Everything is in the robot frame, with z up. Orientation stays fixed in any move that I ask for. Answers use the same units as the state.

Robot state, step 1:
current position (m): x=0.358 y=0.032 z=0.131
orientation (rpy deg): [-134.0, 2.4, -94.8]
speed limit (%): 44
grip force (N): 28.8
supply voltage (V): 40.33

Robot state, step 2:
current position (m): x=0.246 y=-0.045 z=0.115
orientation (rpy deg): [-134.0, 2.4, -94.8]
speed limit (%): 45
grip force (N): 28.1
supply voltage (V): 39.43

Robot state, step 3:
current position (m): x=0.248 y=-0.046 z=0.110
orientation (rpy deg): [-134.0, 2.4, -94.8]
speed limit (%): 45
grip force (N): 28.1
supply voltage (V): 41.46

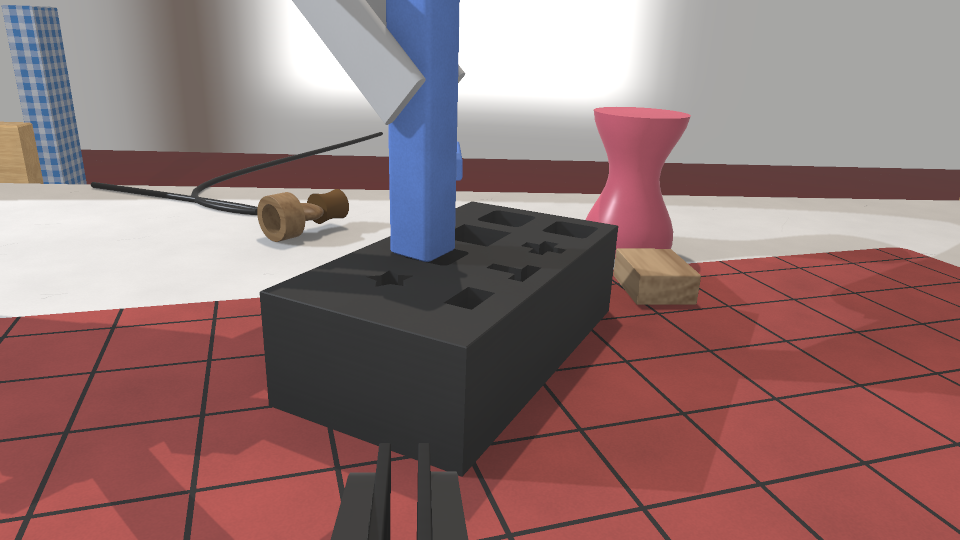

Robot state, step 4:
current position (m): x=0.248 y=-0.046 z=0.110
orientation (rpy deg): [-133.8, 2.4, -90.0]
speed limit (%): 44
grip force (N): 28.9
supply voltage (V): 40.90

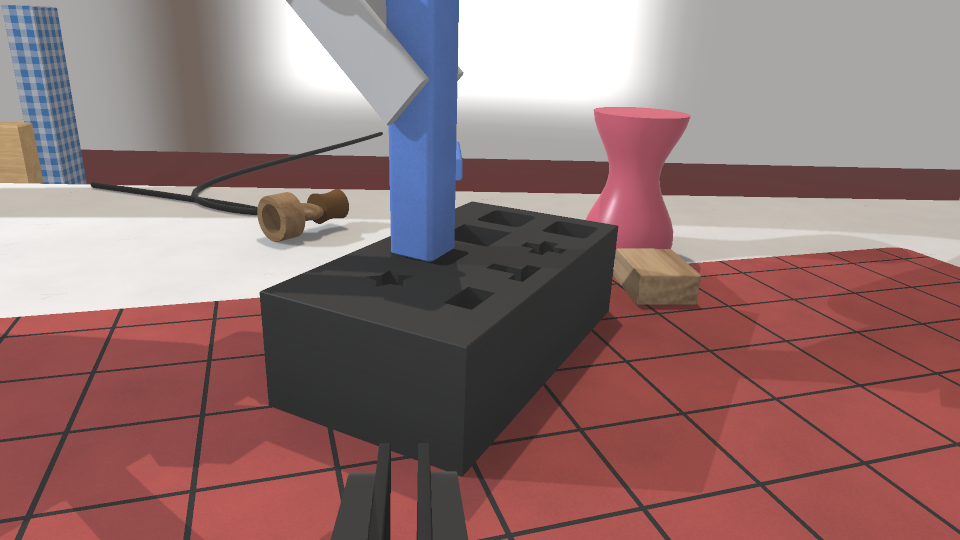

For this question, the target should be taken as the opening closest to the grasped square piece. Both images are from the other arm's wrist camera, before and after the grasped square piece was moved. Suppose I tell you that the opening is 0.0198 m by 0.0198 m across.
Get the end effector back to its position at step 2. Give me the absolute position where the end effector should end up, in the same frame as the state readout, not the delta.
x=0.246 y=-0.045 z=0.115

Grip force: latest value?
28.9 N

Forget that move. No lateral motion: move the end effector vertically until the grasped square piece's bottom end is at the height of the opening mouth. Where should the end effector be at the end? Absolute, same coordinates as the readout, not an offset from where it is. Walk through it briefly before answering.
Now at x=0.248 y=-0.046 z=0.110
Move by x=0.000 y=0.000 z=-0.001
x: 0.248 + 0.000 = 0.248
y: -0.046 + 0.000 = -0.046
z: 0.110 - 0.001 = 0.109
Answer: x=0.248 y=-0.046 z=0.109

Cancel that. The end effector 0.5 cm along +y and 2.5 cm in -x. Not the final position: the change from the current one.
x=-0.025 y=0.005 z=0.000
